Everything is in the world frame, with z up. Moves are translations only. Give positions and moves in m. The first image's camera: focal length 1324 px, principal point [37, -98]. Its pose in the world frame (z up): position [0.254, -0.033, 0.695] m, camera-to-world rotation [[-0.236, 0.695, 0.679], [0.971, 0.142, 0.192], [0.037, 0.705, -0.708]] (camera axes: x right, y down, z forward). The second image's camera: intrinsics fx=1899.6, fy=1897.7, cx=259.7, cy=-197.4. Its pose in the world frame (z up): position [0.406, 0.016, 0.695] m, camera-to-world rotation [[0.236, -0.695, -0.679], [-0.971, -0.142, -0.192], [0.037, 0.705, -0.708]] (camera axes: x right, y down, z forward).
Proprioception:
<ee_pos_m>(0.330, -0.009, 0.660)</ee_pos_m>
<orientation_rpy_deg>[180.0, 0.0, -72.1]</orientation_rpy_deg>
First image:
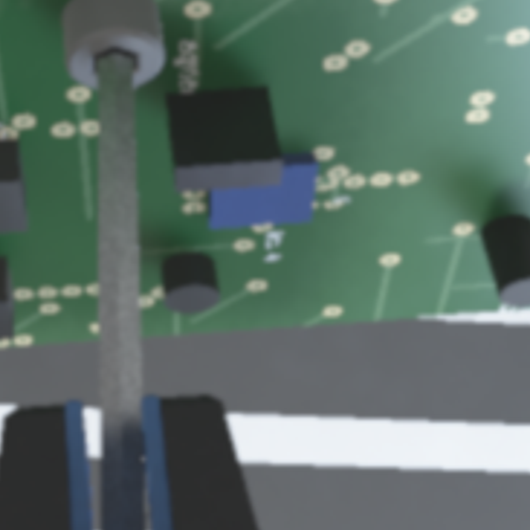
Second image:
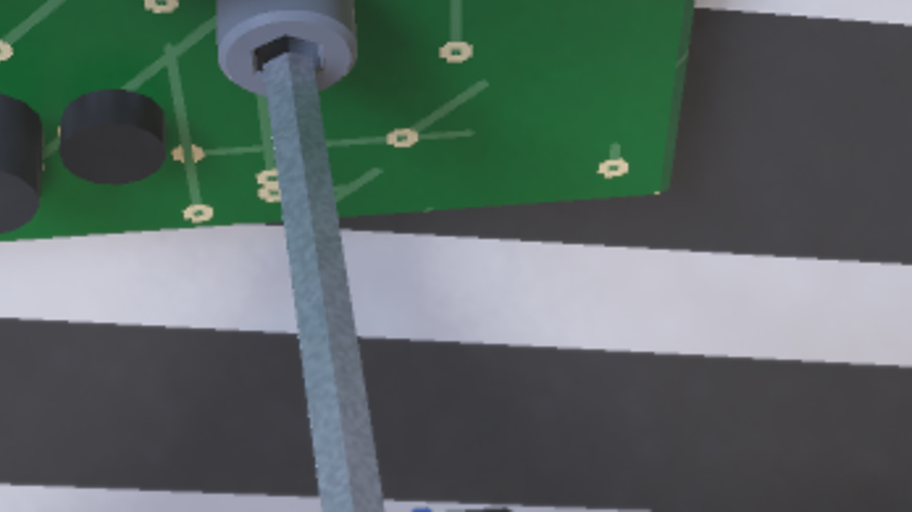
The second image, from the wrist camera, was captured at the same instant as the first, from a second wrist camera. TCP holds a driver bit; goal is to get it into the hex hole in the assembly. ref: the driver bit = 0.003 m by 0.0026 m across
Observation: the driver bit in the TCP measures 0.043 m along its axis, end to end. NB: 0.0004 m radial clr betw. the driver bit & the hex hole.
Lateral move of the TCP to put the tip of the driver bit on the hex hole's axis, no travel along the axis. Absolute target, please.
(0.330, -0.009, 0.660)

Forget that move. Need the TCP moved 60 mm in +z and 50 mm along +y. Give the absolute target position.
(0.330, 0.041, 0.720)
